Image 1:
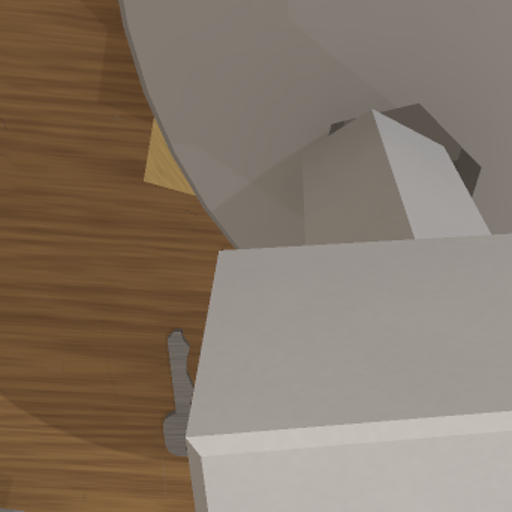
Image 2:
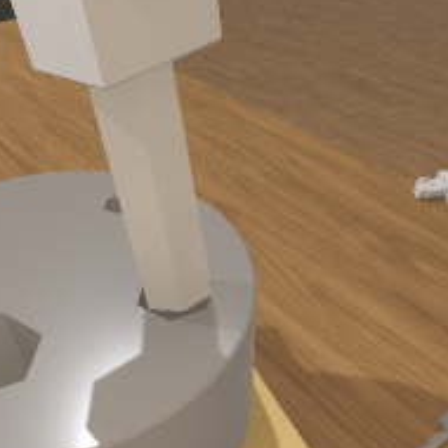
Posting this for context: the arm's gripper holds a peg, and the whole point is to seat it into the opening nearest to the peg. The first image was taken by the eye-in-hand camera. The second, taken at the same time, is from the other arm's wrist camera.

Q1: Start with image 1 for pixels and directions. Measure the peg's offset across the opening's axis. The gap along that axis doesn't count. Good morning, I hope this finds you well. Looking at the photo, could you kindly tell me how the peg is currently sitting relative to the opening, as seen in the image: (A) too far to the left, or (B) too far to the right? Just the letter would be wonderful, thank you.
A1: A

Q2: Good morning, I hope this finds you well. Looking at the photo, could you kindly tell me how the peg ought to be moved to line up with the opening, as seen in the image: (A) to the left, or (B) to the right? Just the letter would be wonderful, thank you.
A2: B

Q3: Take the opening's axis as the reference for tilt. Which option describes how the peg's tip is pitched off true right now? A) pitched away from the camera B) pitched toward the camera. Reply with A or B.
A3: A

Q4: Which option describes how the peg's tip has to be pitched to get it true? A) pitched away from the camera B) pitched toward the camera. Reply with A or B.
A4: B

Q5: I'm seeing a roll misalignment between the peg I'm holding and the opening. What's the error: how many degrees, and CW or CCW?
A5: 17° CCW

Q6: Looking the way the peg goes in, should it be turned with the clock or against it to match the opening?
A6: With it

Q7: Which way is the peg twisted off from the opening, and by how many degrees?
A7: Counterclockwise, 17°

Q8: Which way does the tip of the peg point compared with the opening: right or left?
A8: Left

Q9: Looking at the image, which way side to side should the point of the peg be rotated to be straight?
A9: Right

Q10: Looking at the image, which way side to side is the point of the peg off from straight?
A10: Left
